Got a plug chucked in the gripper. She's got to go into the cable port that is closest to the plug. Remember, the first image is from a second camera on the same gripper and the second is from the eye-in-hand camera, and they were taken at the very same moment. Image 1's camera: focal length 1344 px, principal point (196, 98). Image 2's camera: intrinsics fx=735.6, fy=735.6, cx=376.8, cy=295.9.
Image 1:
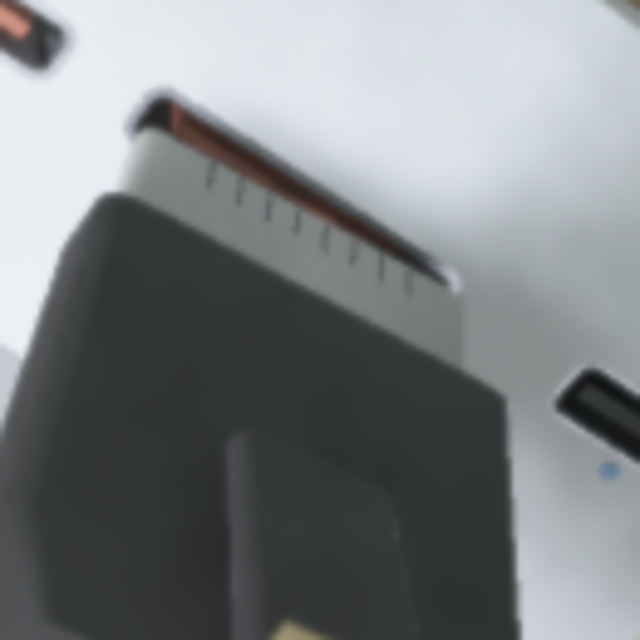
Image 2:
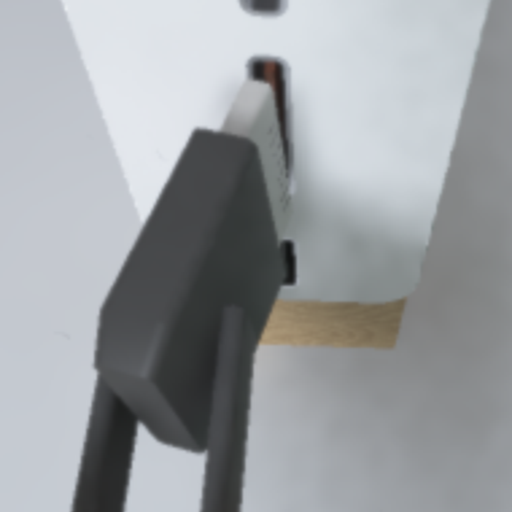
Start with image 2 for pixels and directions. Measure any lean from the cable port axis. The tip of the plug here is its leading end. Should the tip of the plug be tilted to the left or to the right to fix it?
The tip should be tilted to the left.

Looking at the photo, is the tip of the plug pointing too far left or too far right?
It's pointing too far right.

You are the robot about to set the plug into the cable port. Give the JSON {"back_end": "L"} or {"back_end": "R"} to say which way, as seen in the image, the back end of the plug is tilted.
{"back_end": "L"}

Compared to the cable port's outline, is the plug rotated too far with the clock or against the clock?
against
